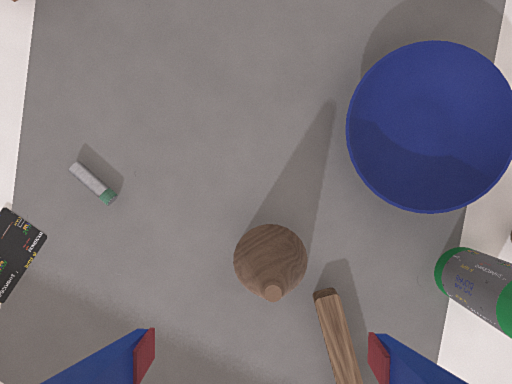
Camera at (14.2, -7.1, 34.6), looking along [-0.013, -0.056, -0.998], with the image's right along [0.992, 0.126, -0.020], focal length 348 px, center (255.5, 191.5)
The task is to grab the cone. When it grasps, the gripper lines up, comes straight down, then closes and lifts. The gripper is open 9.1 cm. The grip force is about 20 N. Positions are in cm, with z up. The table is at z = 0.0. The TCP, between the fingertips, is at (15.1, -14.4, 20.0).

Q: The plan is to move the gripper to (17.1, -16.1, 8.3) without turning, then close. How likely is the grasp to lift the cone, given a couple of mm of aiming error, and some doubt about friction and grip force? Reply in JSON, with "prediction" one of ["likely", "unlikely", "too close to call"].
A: {"prediction": "too close to call"}

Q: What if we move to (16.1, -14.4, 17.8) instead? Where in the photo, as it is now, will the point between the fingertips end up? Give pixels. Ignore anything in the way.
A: (282, 325)

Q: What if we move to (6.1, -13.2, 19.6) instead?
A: (62, 288)

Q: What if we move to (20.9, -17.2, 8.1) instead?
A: (332, 314)

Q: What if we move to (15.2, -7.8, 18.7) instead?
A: (281, 191)

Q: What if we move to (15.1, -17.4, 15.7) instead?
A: (254, 358)

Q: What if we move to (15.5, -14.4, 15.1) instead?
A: (269, 304)

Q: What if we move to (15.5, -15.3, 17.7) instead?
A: (267, 339)
